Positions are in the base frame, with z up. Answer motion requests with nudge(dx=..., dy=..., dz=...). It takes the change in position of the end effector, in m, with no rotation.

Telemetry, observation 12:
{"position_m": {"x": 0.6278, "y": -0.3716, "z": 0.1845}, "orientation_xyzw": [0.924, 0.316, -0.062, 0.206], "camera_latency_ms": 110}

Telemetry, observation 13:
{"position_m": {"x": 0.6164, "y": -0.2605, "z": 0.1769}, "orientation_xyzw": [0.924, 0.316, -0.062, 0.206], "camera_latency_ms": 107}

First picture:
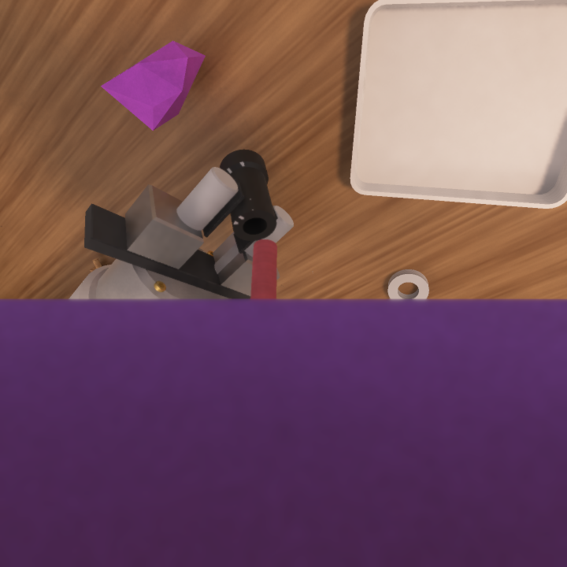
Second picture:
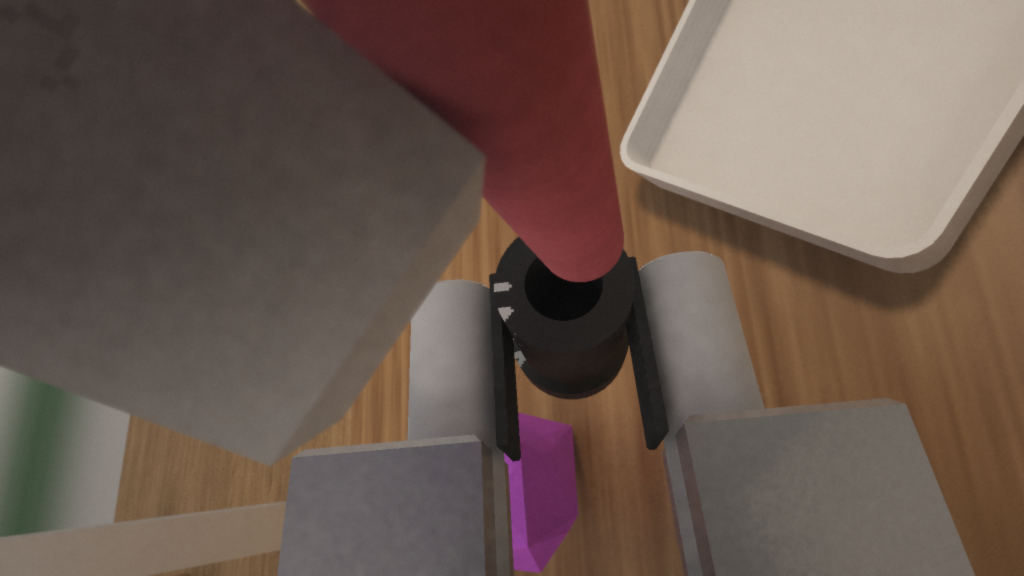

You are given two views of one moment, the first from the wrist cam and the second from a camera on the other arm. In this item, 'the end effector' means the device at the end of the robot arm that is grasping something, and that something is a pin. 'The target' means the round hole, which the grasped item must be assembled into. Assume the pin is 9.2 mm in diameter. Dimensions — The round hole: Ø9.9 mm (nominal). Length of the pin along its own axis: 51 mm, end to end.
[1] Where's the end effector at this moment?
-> {"x": 0.6164, "y": -0.2605, "z": 0.1769}
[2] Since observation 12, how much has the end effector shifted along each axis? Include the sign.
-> {"x": -0.0114, "y": 0.1111, "z": -0.0076}
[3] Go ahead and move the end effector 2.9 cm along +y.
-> nudge(dx=0.0000, dy=0.0290, dz=0.0000)
